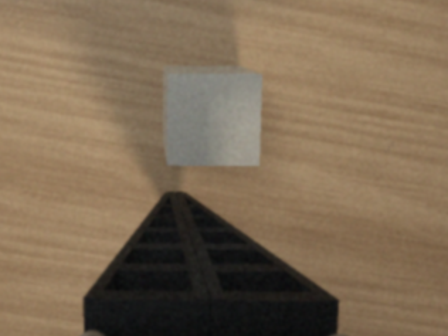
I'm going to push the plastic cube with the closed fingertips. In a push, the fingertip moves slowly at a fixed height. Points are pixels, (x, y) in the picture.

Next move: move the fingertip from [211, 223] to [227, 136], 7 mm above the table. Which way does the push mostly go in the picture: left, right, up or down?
up

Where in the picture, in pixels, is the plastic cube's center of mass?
[207, 111]

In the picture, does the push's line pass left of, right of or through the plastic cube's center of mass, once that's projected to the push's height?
Right of it

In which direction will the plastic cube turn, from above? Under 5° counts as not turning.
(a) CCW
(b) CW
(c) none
a
